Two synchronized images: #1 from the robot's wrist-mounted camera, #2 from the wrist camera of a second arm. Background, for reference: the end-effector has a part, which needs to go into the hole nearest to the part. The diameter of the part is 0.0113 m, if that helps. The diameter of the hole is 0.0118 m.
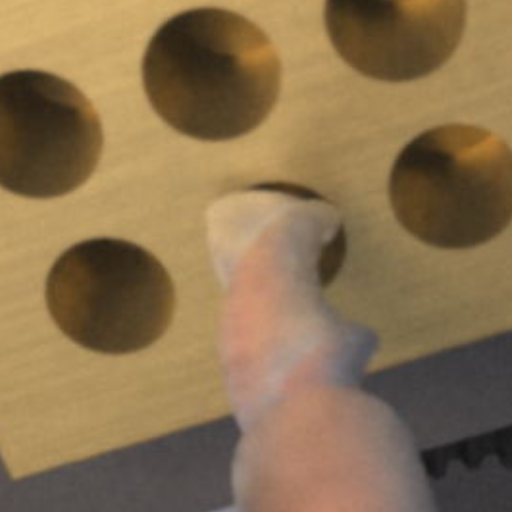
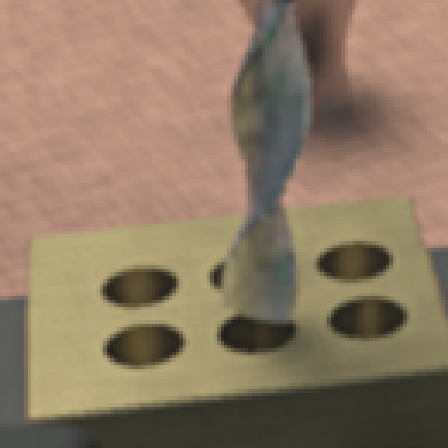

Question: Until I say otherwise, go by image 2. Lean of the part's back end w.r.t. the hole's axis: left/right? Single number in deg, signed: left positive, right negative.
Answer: -9

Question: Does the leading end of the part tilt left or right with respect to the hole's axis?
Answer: Left

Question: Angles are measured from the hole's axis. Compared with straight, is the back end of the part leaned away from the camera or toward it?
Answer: Away from the camera

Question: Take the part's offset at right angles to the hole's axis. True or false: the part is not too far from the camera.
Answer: False
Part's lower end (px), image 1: (272, 220)
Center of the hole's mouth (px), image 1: (280, 243)
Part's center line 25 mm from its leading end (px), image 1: (294, 323)
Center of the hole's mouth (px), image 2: (256, 331)
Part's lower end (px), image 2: (257, 310)
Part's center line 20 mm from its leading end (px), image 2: (265, 185)
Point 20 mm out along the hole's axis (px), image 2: (243, 212)
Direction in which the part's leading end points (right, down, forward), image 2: [-0.11, 0.88, 0.46]
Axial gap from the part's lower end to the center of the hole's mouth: 1.8 mm
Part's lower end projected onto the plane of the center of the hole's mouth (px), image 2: (258, 320)
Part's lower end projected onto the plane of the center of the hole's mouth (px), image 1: (273, 212)

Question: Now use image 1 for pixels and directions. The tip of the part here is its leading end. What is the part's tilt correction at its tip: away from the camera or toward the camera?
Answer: The tip needs 7° toward the camera.

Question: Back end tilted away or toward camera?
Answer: toward

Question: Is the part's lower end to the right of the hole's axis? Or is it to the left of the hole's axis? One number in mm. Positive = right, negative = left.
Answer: -0.9

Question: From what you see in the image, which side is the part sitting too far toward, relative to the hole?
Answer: The left
